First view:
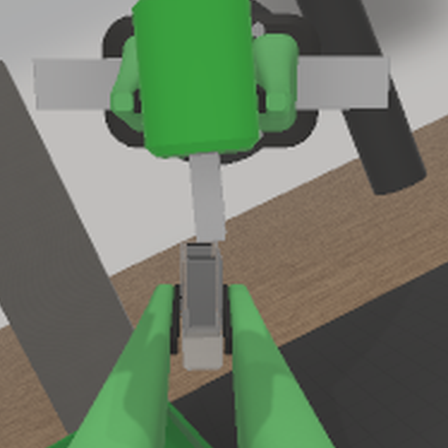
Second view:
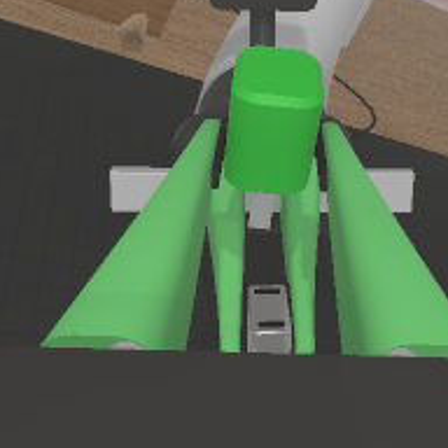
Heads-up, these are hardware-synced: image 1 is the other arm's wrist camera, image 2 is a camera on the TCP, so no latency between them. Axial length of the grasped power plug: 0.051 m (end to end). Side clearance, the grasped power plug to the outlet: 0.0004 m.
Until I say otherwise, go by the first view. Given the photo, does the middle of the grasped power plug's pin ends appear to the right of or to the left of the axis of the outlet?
right
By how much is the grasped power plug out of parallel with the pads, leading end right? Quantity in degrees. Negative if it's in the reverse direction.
5
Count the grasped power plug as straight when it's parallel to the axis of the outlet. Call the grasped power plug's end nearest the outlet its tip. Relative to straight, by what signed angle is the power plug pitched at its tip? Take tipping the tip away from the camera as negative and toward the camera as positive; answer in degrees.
+10°
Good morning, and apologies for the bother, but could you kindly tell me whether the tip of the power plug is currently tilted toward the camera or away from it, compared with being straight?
Toward
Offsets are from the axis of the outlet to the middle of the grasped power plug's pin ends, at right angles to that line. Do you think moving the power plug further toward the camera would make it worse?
Yes
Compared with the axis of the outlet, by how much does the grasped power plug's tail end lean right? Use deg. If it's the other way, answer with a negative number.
-5
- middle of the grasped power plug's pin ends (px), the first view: (212, 238)
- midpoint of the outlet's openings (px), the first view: (200, 250)
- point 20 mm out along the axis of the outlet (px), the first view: (200, 177)
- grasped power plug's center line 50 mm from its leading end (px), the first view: (192, 8)
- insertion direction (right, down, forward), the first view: [0.01, 0.96, 0.28]
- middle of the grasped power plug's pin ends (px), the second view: (259, 212)
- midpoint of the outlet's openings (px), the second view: (269, 307)
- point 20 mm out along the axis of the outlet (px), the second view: (271, 245)
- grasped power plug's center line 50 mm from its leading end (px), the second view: (279, 73)
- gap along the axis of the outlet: 11.1 mm
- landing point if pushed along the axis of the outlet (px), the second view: (258, 243)
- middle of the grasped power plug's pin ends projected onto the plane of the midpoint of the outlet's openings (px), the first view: (212, 285)
